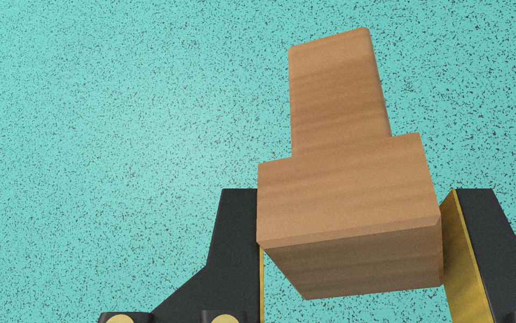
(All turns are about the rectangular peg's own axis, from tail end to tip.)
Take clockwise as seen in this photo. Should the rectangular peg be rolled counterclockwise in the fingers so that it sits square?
No
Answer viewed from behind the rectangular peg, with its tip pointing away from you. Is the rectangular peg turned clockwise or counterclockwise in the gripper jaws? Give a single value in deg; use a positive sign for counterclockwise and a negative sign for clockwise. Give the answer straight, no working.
20
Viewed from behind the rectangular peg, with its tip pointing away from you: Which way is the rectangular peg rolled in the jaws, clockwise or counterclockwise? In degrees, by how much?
Counterclockwise, 20°
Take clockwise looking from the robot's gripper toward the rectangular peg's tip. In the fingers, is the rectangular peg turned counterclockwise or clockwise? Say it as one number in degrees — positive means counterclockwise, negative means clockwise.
20
